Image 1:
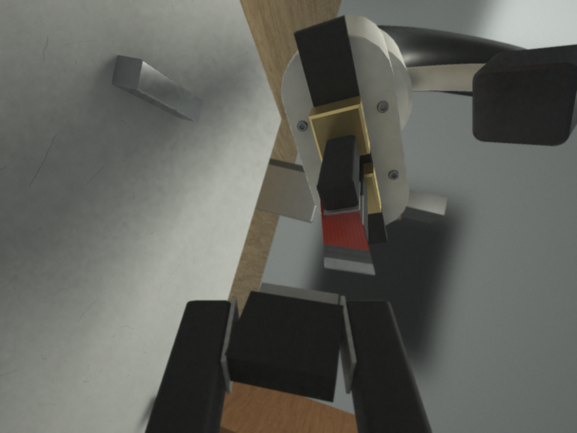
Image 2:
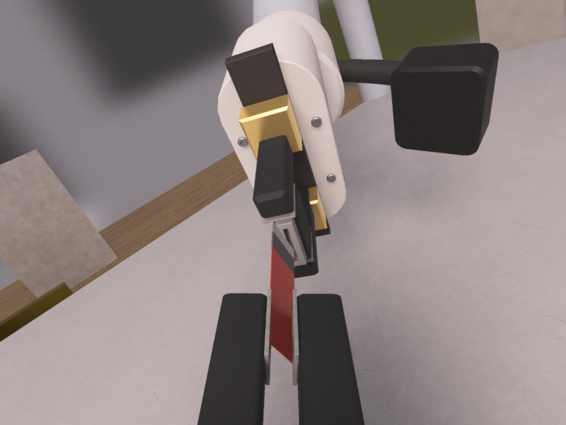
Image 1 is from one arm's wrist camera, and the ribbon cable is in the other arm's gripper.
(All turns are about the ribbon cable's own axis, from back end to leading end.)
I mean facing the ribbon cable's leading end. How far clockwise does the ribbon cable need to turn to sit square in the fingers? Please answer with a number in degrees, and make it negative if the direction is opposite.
-26.9
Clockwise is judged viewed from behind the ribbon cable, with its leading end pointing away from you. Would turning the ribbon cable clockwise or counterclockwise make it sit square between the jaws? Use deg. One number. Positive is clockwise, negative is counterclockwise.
26.9
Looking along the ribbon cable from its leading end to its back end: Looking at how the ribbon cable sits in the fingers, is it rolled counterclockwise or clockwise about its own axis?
clockwise
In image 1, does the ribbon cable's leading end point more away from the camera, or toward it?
toward
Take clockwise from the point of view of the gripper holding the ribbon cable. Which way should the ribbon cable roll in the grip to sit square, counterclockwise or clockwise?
clockwise
